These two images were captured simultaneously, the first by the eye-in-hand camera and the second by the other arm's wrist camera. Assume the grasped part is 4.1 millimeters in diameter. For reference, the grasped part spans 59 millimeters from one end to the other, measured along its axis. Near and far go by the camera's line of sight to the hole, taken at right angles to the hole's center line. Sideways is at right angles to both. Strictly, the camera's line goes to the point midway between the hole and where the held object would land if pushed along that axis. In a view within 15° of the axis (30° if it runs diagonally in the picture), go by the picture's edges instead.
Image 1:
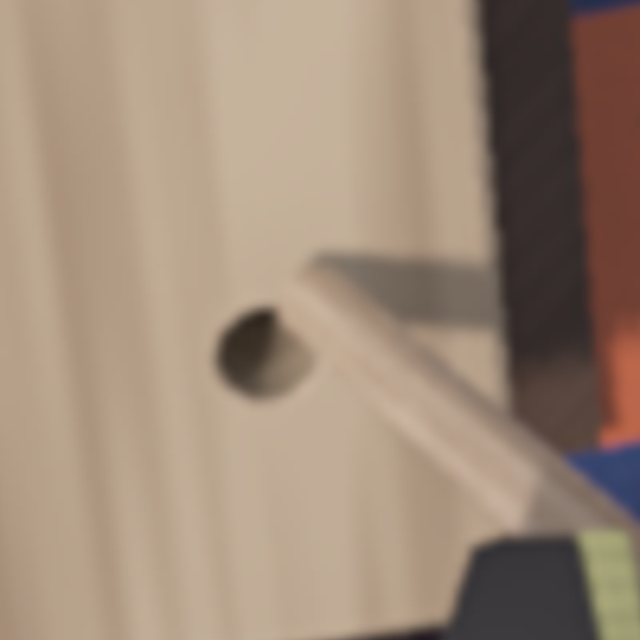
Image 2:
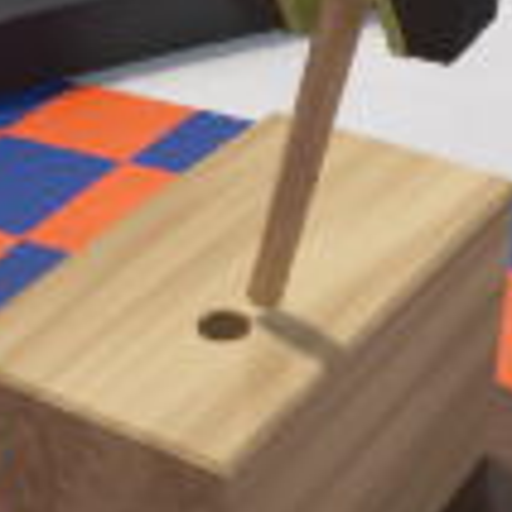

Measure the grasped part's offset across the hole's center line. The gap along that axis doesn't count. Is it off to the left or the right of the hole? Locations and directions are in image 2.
right
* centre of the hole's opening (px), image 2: [224, 325]

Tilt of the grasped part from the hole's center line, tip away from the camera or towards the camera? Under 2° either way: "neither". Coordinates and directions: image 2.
away

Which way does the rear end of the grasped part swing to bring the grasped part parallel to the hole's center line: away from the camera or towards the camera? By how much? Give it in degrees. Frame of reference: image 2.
10.5° away
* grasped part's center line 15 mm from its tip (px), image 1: [442, 412]
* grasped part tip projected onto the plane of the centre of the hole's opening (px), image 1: [304, 281]
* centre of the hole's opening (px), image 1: [268, 355]

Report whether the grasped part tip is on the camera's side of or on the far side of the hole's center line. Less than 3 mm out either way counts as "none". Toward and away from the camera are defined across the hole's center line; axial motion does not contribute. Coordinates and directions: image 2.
none

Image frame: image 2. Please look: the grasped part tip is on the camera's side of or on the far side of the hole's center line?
far side
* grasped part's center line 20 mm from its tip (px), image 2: [303, 153]
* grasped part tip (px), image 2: [264, 294]
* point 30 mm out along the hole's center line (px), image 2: [211, 73]
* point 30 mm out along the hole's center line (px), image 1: [372, 632]
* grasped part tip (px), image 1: [312, 299]

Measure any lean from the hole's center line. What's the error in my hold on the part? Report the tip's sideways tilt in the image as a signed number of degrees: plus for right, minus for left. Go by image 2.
-11.5°
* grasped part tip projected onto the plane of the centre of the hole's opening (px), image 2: [264, 312]
